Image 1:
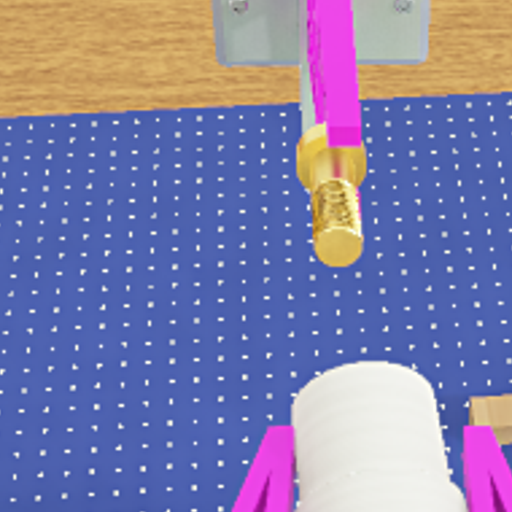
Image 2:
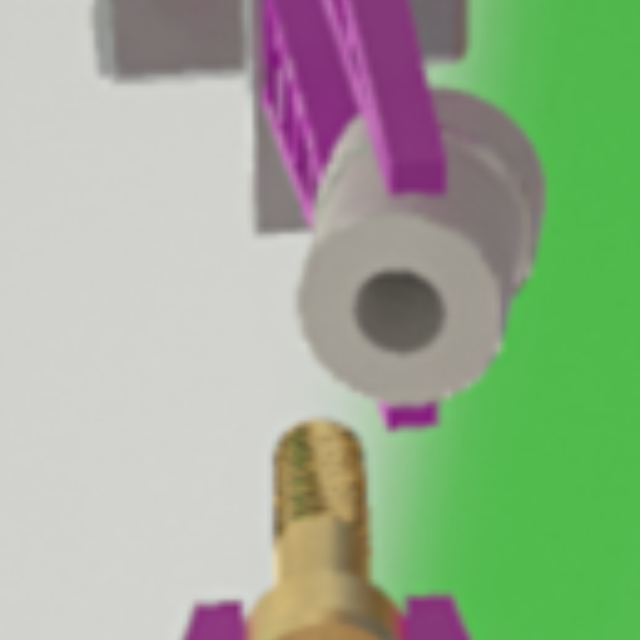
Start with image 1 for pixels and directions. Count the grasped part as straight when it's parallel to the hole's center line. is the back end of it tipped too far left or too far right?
right
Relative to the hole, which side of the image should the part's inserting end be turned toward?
Right
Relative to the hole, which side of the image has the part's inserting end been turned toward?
Left
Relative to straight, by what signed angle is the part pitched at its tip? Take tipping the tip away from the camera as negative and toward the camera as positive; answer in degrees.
+11°
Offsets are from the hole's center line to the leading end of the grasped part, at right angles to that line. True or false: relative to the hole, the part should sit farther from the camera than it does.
True
